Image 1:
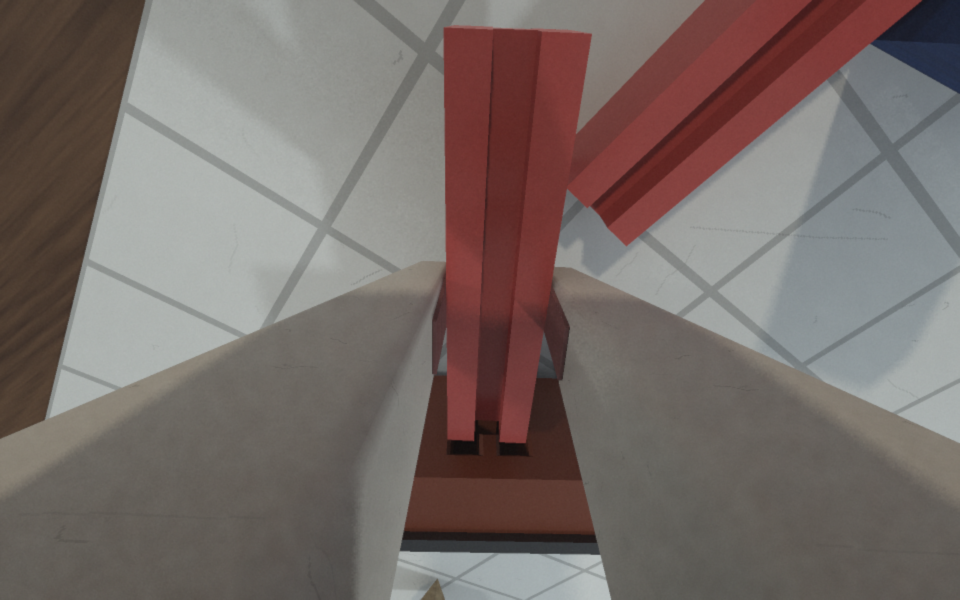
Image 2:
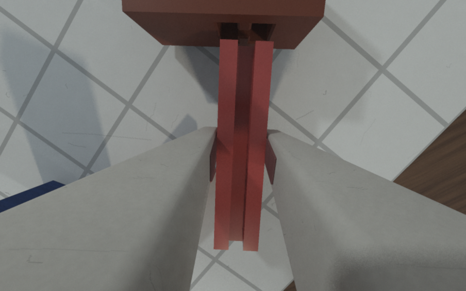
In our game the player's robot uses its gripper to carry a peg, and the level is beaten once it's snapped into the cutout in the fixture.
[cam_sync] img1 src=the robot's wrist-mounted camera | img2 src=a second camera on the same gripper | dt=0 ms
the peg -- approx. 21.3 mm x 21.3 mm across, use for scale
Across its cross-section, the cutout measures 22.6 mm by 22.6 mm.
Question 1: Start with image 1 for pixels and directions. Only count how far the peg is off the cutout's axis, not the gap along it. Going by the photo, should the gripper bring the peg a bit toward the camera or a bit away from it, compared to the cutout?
A bit away from the camera, 1.5 mm.

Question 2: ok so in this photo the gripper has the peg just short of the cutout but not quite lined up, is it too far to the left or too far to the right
too far to the left

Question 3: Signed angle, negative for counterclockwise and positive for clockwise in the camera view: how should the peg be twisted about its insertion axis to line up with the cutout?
-2°

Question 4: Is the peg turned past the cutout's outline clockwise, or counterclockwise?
clockwise

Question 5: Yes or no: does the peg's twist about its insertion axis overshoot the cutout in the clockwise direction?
Yes
